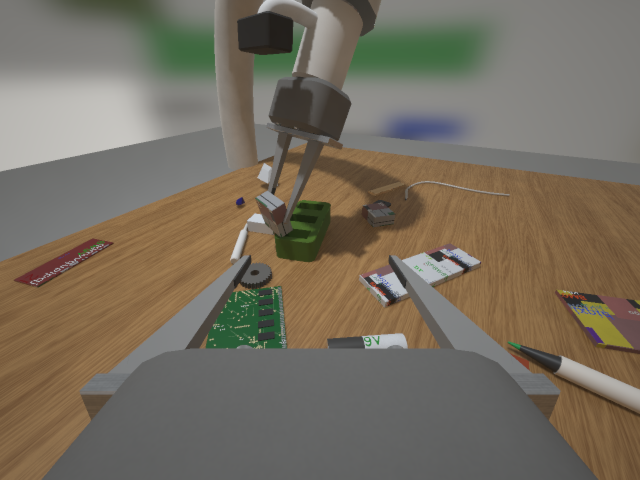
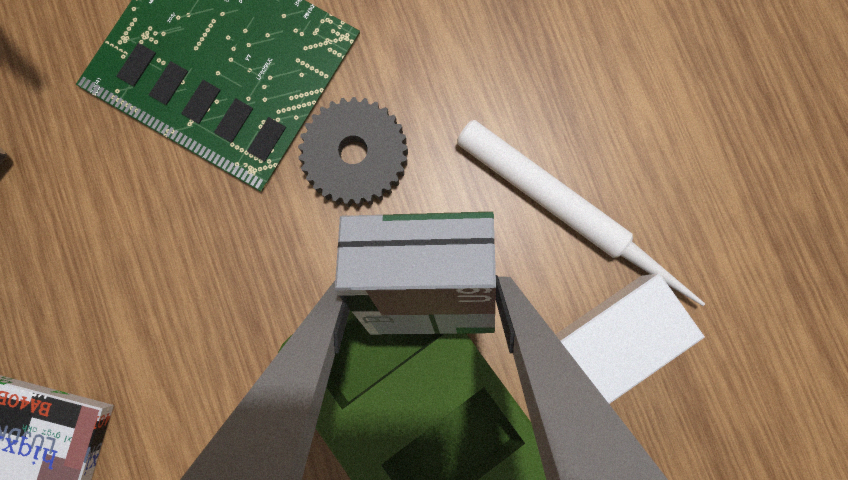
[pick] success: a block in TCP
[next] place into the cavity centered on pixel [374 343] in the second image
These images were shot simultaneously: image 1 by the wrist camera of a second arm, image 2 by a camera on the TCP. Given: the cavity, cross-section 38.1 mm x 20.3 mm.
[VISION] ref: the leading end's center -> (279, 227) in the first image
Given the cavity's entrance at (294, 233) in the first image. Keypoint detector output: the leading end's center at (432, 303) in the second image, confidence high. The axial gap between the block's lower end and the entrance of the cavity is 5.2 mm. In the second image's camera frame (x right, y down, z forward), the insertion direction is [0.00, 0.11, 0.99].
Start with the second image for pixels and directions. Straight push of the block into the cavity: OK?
No. Swing the block's rear end 6 degrees right and 15 degrees down in the image, pivoting on its leading end. Roll it 36 degrees counterclockwise, as seen from its rear end. Shift the block 17.4 mm left and 11.9 mm down in the image. Then push it straight in.
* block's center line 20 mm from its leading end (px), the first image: (274, 215)
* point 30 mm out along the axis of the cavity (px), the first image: (293, 212)
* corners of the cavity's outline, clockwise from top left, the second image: (303, 353), (405, 278), (445, 333), (342, 409)
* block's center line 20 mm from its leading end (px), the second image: (425, 282)
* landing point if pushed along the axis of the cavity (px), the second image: (432, 303)
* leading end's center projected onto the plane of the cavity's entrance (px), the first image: (279, 230)

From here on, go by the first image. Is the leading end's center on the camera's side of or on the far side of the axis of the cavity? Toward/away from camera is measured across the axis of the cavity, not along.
far side
